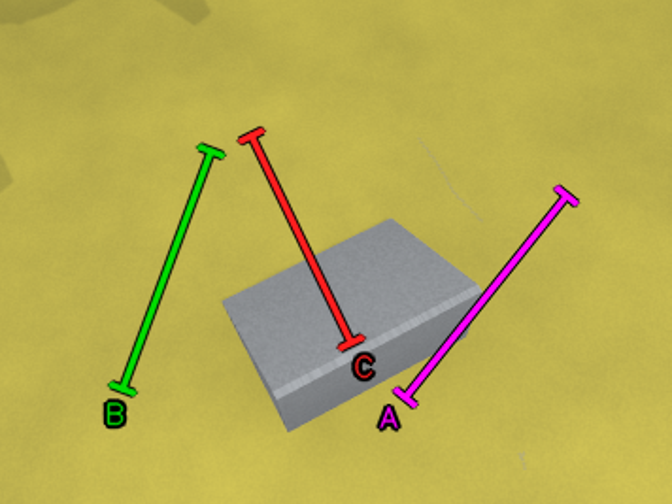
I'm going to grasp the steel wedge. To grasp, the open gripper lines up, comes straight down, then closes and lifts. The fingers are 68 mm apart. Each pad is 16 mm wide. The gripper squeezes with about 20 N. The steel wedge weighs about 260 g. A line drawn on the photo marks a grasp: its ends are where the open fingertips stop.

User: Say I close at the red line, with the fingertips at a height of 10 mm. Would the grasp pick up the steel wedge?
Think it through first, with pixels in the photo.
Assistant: Open fingertips: (251, 135) and (351, 342)
Way in: a finger hits the steel wedge at (396, 324).
Answer: No
